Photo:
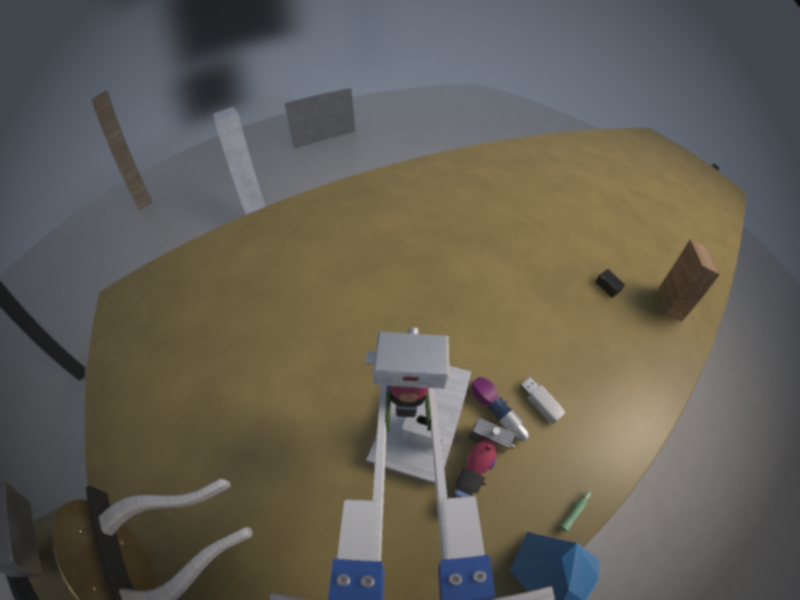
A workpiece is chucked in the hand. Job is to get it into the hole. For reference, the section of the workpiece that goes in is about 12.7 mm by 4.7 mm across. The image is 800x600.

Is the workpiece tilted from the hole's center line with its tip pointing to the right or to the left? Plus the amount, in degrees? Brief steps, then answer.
Tip at (405, 414)
50 mm back along its center line: (409, 376)
If it were straight, that would be at (405, 378)
The difference has a component of 3.8 px to the right
At about 2.11 px/mm, that's 3.8 / 2.11 = 1.8 mm
Its top leans asin(1.8 / 50) = 2° that way, so its tip points to the left
Final answer: 2° left
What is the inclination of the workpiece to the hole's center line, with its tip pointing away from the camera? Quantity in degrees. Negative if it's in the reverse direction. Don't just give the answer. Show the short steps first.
Tip at (405, 414)
50 mm back along its center line: (409, 376)
If it were straight, that would be at (405, 378)
The difference has a component of 3.0 px further from the camera
At about 1.88 px/mm, that's 3.0 / 1.88 = 1.6 mm
Its top leans asin(1.6 / 50) = 2° that way, so its tip points nearer to the camera
Final answer: -2
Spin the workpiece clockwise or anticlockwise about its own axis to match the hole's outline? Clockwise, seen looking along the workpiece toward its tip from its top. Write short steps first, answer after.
Across its tip, its midline runs from (395, 413) to (415, 414)
Matched to the hole, that would run from (396, 411) to (415, 416)
So it's rolled about 15° anticlockwise
Final answer: Clockwise
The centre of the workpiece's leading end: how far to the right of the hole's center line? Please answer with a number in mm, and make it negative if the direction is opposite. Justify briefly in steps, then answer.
Tip at (405, 414), hole at (426, 421)
Gap along the axis ≈ 16.1 mm
Pushed straight in, it lands at (405, 422)
Its miss has a component of 20.8 px to the left
Scale that way ≈ 1.52 px/mm
Offset = 20.8 / 1.52 = 13.7 mm
Final answer: -13.7
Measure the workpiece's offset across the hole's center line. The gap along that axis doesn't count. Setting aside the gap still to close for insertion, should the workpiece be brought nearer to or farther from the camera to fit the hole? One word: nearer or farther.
farther
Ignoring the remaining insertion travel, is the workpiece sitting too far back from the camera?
No.
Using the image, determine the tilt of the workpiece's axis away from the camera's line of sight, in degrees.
21
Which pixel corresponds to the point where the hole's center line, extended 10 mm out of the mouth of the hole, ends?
(427, 416)
